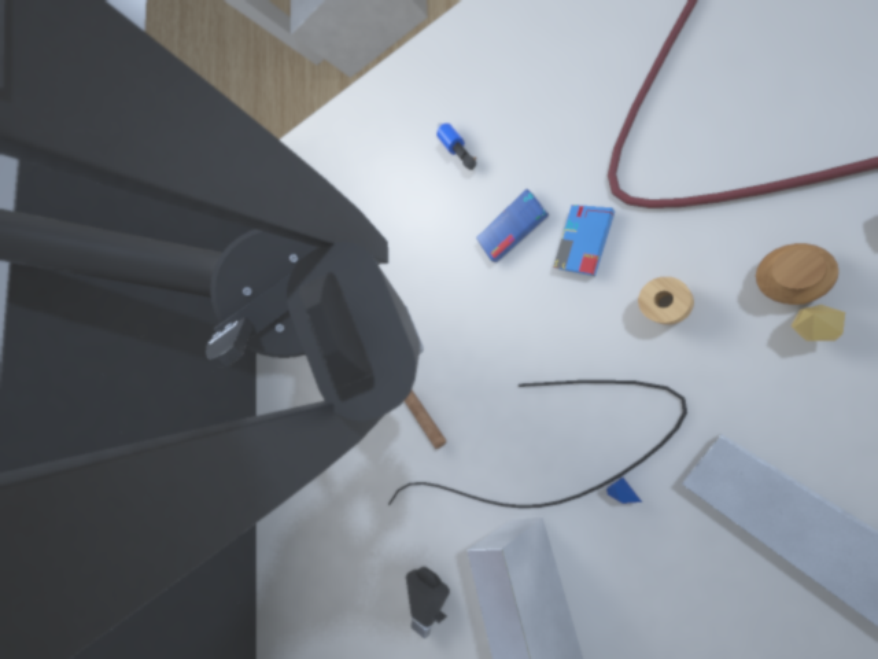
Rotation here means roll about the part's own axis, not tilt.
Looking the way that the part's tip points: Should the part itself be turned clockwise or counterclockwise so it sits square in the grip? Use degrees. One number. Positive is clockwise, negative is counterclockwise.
+23
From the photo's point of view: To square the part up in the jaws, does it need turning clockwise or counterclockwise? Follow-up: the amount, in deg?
23 degrees clockwise
